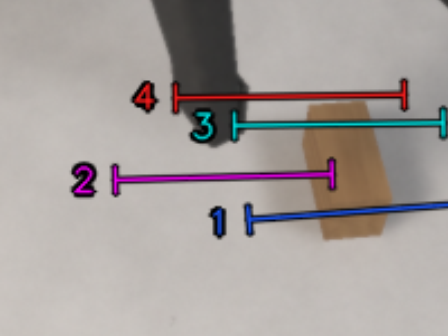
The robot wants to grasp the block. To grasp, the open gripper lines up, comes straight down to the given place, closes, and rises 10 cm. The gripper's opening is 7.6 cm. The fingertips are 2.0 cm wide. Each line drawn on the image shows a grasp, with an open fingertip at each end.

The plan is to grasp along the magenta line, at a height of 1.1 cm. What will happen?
A finger hits the block on the way in.
